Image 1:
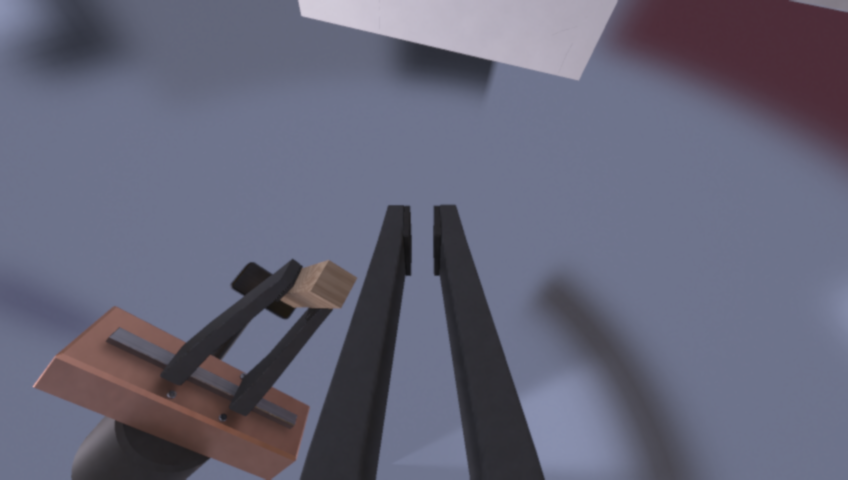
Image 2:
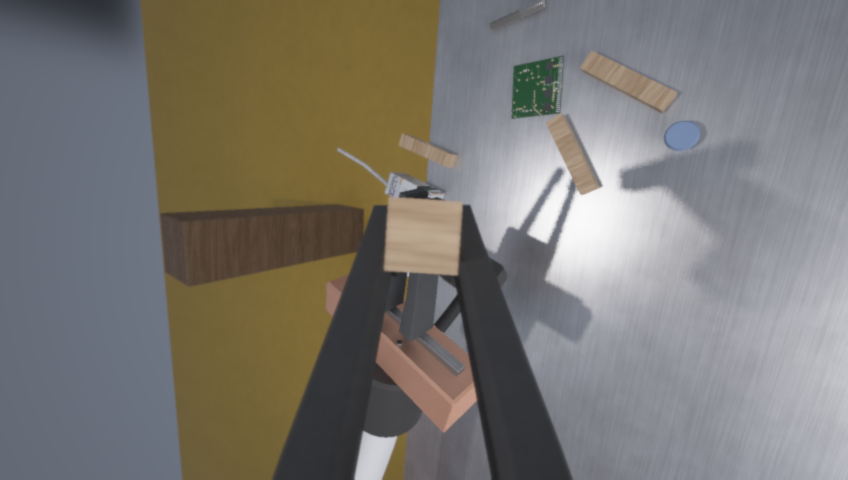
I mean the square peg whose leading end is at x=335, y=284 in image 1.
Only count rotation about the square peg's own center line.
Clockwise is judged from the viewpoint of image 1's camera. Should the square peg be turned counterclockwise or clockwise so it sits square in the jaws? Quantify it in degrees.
4° clockwise

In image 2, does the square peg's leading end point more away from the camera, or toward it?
away

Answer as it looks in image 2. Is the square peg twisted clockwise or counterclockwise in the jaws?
clockwise

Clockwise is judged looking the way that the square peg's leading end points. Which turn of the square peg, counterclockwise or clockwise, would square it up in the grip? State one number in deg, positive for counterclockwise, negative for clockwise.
4

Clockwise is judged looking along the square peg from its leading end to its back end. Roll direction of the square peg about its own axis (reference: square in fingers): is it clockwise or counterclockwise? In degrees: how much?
4° counterclockwise
